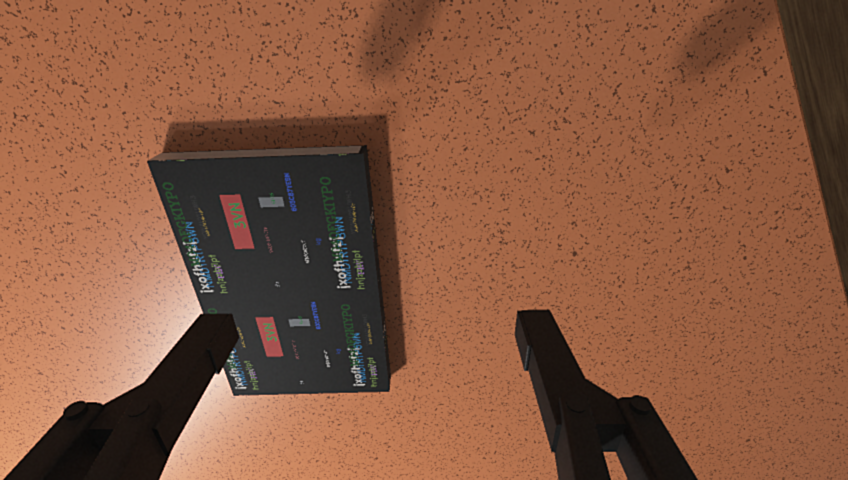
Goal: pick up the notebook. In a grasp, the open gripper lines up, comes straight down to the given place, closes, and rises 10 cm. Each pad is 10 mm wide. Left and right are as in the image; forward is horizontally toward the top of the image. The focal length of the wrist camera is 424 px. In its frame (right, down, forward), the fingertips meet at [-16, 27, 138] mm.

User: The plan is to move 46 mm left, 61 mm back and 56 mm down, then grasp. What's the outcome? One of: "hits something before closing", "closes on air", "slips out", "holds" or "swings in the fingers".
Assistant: holds

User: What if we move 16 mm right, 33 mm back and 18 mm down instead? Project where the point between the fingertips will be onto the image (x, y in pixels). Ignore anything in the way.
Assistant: [423, 357]

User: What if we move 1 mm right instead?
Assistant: [379, 324]
